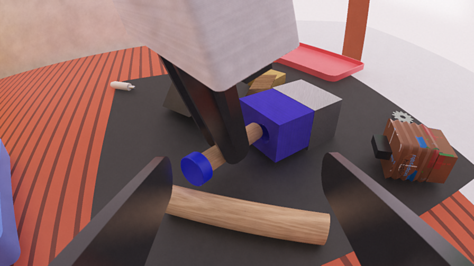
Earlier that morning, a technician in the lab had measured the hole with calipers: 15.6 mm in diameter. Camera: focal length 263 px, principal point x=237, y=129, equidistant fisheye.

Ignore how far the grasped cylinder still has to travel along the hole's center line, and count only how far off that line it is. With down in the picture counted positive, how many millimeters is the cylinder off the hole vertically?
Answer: -4.8 mm

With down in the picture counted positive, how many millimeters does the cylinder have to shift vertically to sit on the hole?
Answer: 4.8 mm

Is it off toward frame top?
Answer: Yes

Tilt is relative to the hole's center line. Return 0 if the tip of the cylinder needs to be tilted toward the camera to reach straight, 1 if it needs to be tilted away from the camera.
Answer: 0

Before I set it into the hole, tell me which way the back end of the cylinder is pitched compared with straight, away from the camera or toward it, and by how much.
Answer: Toward the camera by 17°

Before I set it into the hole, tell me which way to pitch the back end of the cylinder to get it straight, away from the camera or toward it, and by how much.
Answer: Away from the camera by 17°

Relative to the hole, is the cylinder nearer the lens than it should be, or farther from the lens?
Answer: Farther

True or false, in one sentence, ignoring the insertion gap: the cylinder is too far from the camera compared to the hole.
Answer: True, it is too far from the camera.

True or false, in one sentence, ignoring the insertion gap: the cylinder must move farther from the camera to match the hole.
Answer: False, it must not move farther from the camera.

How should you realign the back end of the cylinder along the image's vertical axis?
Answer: Tilt it up

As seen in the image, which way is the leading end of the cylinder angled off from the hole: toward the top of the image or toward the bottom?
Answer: top

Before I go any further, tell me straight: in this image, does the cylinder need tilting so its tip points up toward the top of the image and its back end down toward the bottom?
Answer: No
